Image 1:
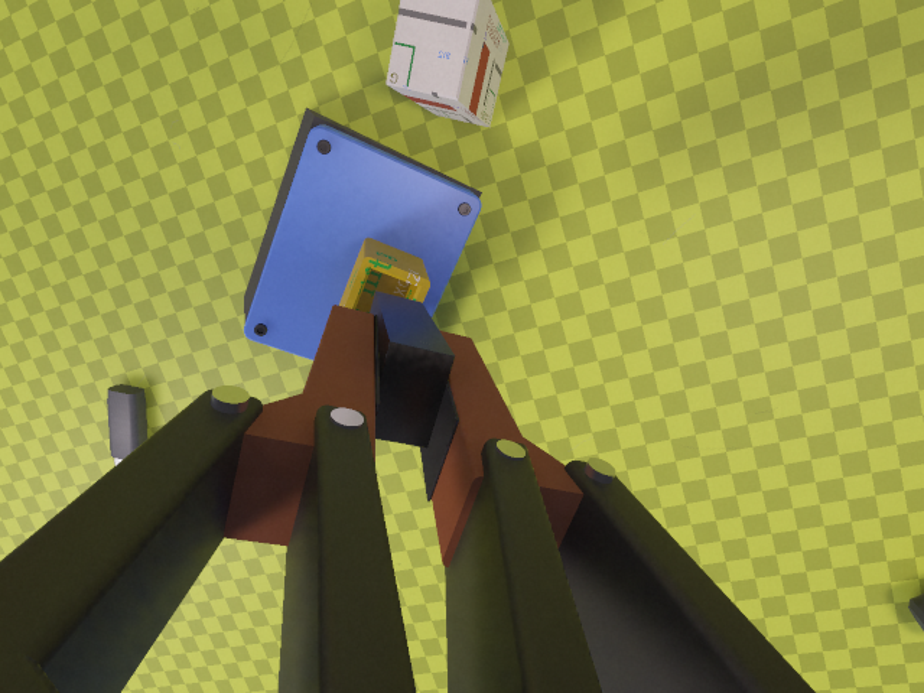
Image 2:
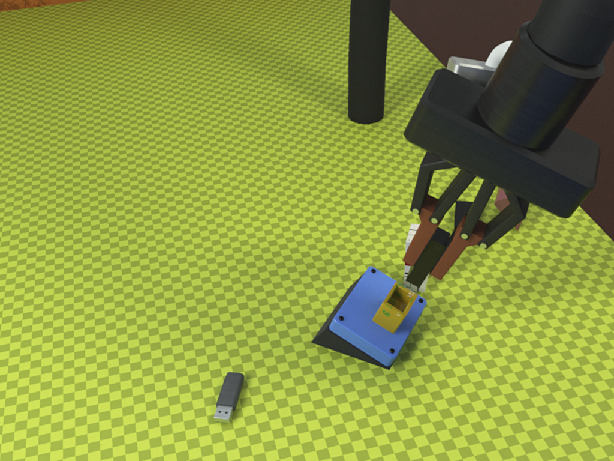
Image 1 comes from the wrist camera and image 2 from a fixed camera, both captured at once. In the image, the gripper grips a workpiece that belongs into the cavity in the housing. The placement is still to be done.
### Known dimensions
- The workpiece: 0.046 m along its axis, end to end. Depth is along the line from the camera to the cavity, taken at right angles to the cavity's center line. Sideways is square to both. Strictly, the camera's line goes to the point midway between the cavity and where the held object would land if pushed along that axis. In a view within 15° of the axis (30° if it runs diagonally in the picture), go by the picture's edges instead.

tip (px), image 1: [389, 331]
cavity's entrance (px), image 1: [381, 310]
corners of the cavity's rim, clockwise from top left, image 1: [371, 269], [418, 287], [391, 348], [346, 332]
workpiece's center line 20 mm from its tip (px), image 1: [396, 354]
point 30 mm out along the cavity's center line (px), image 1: [383, 349]
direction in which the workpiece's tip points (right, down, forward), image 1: [-0.20, -0.29, 0.94]
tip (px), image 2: [414, 277]
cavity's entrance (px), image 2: [400, 298]
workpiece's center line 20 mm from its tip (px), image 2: [425, 260]
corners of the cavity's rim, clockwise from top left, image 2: [397, 285], [413, 295], [403, 311], [387, 301]
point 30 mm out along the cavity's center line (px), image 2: [415, 276]
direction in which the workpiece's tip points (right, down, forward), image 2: [-0.34, 0.71, 0.62]
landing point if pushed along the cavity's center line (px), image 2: [402, 296]
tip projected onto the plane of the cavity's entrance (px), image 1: [387, 300]
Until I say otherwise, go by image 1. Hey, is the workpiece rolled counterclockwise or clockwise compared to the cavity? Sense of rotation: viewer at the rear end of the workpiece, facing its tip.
counterclockwise
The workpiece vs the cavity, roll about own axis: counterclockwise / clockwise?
counterclockwise
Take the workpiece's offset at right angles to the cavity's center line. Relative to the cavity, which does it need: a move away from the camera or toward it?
away
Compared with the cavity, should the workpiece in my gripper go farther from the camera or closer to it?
It should go farther from the camera.
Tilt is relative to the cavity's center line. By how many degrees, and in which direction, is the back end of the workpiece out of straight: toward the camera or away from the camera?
6°, toward the camera
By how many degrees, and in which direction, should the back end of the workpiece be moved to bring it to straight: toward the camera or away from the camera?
6°, away from the camera
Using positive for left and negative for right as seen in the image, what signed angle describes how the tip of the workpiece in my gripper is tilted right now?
3°
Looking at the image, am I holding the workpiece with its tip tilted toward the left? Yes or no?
Yes
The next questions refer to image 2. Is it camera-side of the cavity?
No.
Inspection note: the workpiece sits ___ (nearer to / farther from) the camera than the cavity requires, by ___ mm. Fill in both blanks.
Farther from, 3.6 mm
